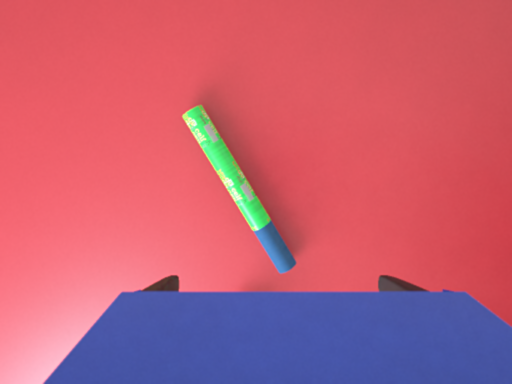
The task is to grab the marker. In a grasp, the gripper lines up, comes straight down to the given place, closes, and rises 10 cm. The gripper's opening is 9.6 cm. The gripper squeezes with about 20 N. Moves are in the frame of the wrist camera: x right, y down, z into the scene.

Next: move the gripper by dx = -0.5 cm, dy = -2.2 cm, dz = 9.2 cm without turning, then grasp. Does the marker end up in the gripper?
No
